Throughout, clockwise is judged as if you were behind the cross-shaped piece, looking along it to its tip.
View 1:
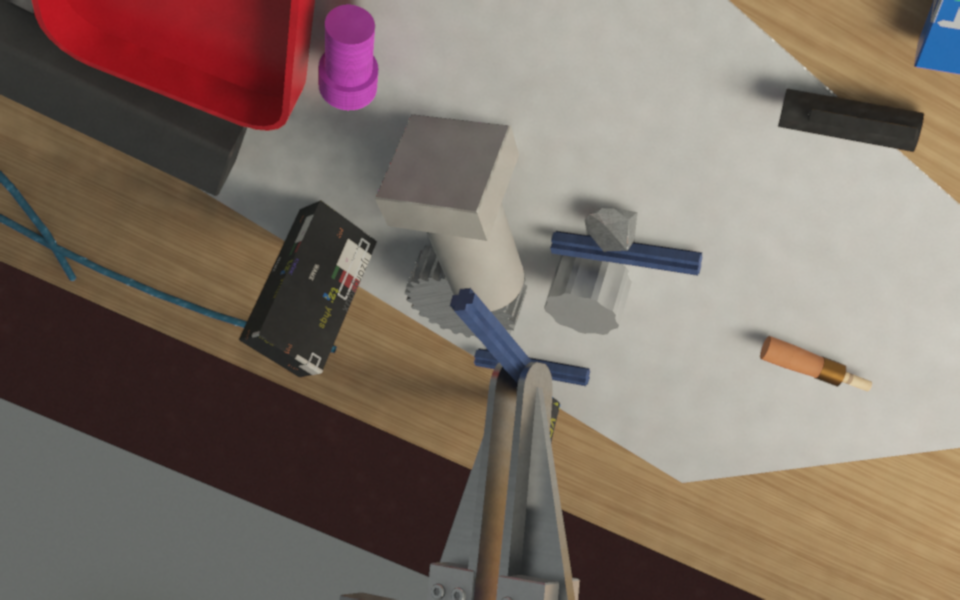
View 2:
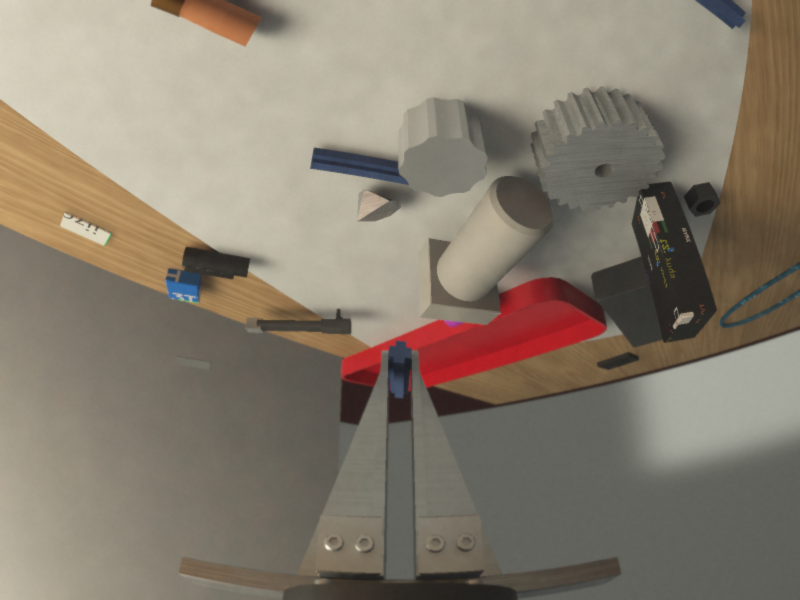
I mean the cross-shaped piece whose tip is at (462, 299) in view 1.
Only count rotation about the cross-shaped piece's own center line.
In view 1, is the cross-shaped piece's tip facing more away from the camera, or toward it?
Toward
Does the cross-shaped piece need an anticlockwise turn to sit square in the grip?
Yes
